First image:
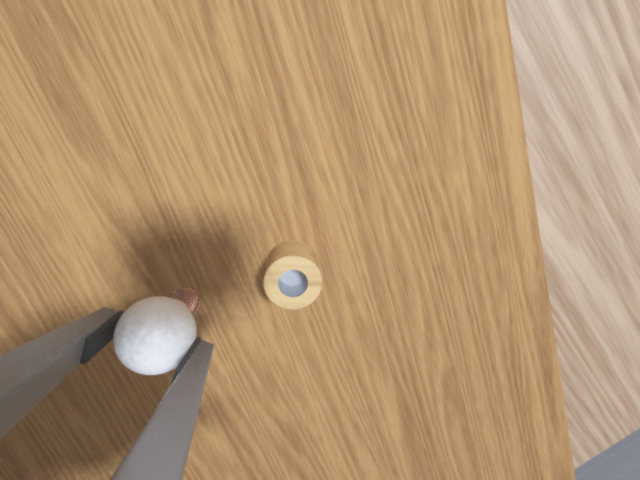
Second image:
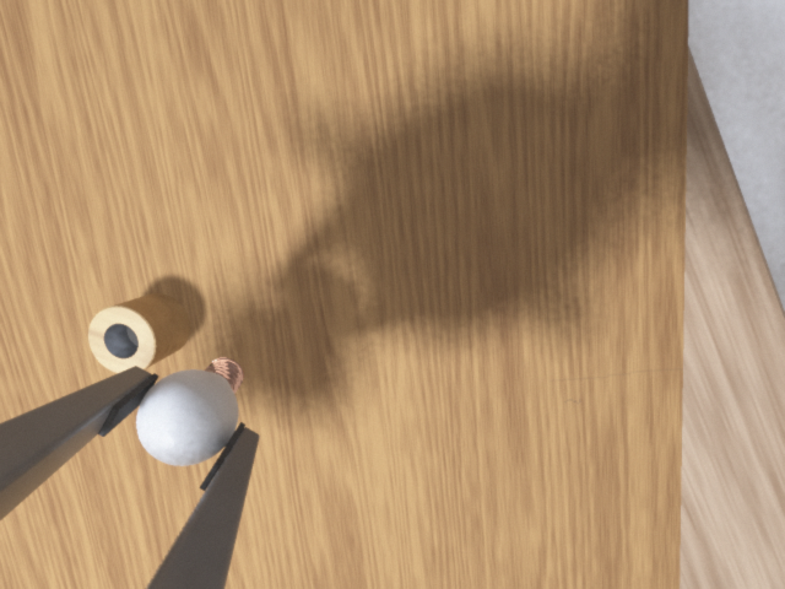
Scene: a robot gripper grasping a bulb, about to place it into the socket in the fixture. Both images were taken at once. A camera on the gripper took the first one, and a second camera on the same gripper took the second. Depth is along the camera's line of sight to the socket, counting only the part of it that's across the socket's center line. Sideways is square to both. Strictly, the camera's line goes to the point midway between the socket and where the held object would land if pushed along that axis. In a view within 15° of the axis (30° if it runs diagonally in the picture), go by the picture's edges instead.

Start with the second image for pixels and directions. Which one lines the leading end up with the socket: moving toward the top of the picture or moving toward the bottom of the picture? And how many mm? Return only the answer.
26.7 mm up
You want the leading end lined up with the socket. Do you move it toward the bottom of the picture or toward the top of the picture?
Up
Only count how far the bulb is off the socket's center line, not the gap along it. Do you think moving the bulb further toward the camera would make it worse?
Yes
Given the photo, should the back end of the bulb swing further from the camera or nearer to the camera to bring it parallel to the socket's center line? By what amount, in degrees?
3 degrees further
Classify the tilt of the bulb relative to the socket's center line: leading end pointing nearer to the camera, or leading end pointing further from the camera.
Further
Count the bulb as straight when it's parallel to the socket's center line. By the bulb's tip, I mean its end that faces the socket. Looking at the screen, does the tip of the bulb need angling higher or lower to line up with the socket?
Lower
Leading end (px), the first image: (186, 300)
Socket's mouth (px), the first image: (293, 283)
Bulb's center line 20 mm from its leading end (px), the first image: (165, 324)
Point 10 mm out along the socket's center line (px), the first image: (293, 293)
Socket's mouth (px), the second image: (121, 341)
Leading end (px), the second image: (226, 374)
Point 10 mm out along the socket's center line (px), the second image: (100, 350)
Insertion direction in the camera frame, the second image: [0.10, -0.19, 0.98]
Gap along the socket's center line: 8.7 mm
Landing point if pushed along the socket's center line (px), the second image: (238, 364)
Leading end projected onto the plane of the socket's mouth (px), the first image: (191, 291)
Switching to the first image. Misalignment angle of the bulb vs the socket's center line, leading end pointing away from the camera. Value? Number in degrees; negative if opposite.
0
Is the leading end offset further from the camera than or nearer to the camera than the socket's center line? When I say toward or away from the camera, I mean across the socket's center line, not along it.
Further
